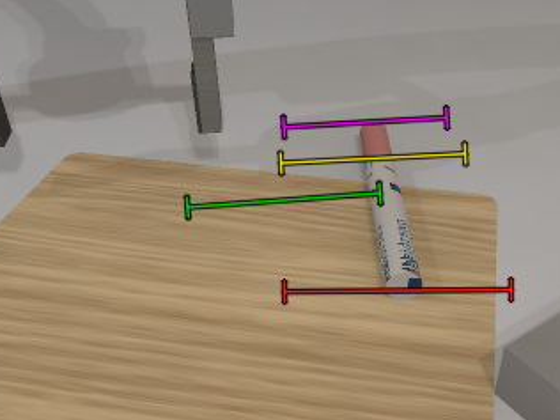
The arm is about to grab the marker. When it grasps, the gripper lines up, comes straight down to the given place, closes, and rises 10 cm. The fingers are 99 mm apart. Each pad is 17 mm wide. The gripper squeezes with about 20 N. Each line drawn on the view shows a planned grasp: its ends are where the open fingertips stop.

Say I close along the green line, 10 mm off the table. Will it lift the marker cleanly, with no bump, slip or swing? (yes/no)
no
